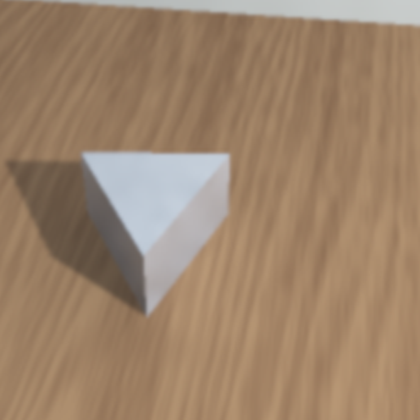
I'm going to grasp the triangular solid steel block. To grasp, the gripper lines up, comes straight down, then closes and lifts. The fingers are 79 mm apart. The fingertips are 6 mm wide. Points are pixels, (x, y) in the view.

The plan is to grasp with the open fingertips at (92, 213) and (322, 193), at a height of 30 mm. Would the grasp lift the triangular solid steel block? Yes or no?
No
